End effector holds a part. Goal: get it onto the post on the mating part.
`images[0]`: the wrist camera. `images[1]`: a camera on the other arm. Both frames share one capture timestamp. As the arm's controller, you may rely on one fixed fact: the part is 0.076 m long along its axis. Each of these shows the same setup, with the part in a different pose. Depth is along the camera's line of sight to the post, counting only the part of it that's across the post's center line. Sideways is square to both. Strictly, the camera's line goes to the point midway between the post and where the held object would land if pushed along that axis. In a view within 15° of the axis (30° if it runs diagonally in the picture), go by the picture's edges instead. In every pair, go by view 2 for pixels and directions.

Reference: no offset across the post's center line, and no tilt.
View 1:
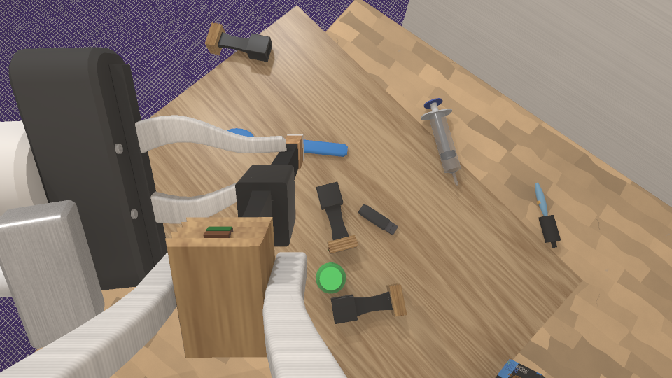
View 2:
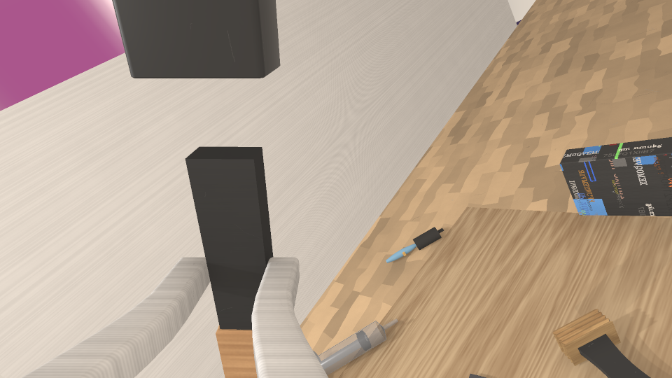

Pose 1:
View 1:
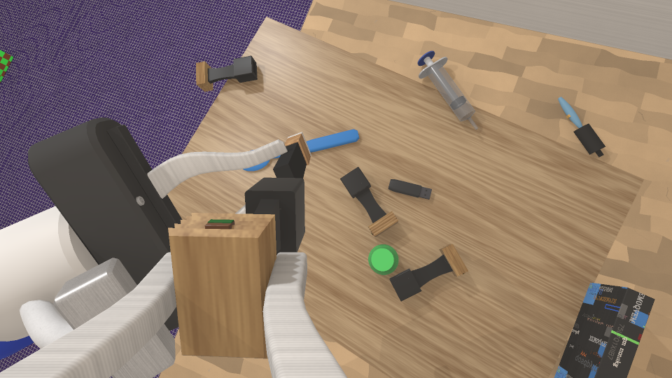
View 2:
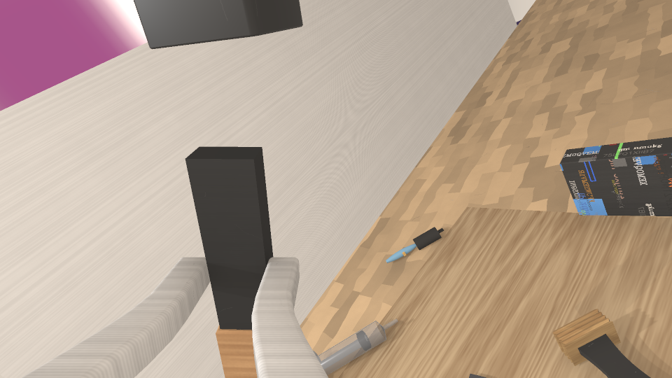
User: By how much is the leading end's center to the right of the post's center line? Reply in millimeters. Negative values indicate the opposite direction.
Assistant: 4.0
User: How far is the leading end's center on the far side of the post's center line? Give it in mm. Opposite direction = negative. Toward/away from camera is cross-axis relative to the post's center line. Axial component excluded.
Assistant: -1.3
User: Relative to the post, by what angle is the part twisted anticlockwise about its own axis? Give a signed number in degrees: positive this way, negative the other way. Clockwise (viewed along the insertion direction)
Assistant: -20
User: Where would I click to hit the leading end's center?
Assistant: (229, 37)
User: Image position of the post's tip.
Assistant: (225, 152)
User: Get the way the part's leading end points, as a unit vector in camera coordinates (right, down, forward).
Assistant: [0.13, 0.88, 0.45]

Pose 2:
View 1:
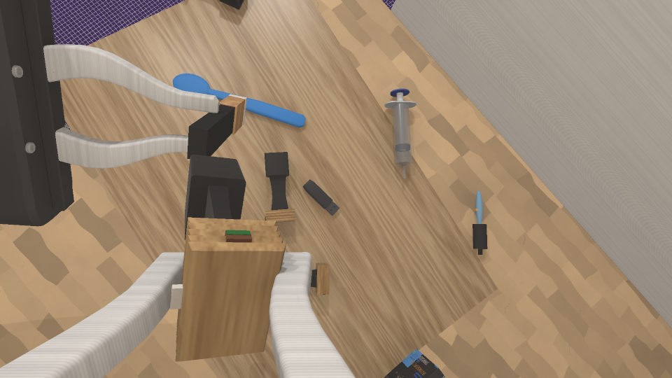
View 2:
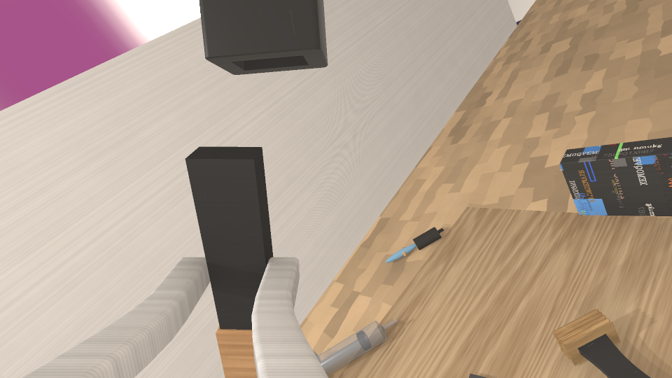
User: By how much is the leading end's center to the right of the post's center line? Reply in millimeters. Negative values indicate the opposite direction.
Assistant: 12.9
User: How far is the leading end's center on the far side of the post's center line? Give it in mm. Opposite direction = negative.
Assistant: 9.0
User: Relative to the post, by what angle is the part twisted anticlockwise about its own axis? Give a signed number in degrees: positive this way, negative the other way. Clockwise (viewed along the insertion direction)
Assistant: -1
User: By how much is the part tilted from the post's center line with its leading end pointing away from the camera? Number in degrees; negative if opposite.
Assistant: -19
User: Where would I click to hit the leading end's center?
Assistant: (271, 63)
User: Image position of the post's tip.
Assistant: (225, 152)
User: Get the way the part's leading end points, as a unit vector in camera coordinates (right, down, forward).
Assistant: [0.07, 0.99, 0.12]

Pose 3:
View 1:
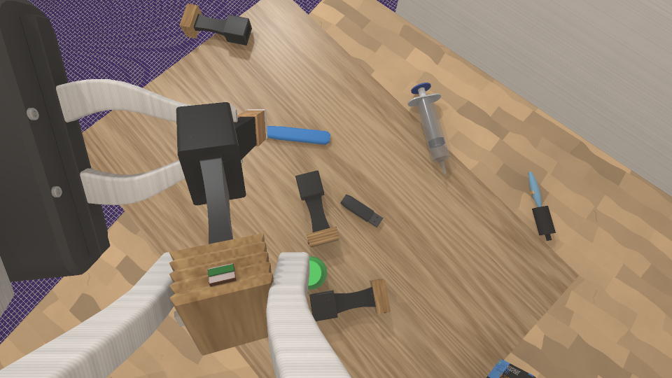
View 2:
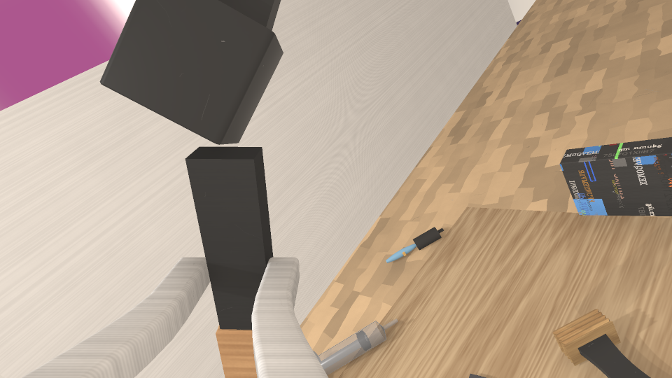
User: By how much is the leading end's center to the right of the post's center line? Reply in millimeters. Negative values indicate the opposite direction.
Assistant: -8.7
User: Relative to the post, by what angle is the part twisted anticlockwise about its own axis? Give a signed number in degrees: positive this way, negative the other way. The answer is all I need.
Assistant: 0
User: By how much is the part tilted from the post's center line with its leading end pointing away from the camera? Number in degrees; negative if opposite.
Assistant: -6
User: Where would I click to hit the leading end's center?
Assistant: (177, 117)
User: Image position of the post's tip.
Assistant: (225, 152)
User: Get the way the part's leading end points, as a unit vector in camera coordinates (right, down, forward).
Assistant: [-0.47, 0.87, 0.11]
